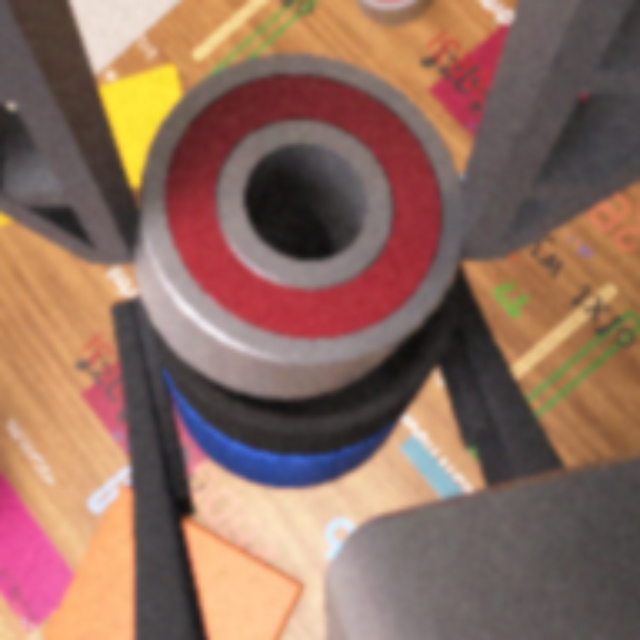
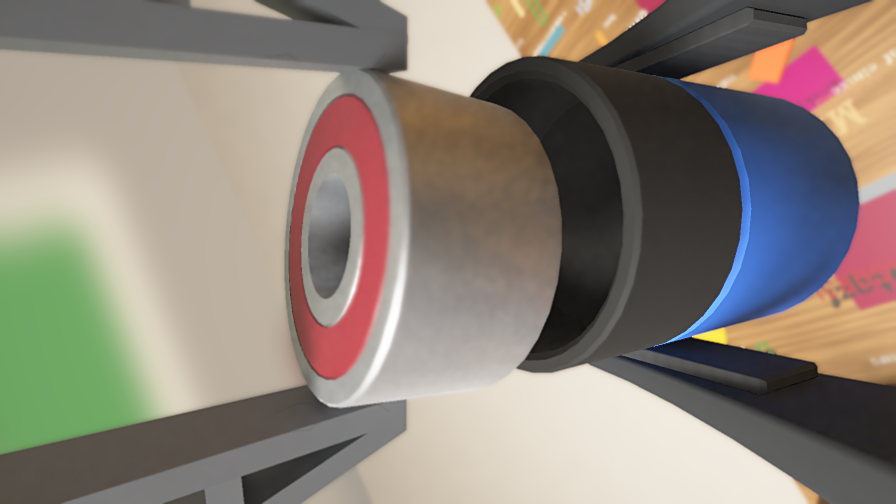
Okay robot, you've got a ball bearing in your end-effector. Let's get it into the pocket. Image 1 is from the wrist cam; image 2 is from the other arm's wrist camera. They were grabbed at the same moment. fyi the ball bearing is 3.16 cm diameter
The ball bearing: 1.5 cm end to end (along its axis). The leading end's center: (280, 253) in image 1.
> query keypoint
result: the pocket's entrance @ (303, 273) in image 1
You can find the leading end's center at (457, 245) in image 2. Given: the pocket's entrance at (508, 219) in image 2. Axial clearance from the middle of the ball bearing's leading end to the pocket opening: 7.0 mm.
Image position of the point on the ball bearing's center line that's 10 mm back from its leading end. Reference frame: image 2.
(376, 239)
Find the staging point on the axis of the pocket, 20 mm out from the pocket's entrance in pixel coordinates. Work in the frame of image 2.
(346, 226)
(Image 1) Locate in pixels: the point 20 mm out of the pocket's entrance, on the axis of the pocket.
(312, 206)
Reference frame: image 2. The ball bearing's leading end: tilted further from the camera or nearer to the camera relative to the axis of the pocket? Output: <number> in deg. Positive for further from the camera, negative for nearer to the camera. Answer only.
+3
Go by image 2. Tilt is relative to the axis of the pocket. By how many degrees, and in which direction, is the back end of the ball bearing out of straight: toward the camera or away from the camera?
3°, toward the camera
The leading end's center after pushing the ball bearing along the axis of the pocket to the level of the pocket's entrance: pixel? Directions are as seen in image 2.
(507, 242)
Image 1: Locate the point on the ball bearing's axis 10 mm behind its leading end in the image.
(296, 220)
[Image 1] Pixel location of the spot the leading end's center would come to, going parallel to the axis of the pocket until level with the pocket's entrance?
(278, 274)
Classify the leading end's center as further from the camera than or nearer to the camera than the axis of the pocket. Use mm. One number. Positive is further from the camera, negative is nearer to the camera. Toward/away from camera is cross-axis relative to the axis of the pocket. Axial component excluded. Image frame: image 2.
+0.6
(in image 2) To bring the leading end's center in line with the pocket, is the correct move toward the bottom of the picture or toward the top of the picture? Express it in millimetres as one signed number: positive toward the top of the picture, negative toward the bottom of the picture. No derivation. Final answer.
+2.7
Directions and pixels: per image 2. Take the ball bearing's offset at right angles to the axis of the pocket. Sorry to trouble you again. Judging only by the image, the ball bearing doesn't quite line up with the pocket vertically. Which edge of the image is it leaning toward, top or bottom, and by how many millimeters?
Bottom, 2.7 mm
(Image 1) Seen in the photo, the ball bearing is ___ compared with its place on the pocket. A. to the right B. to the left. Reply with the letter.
B
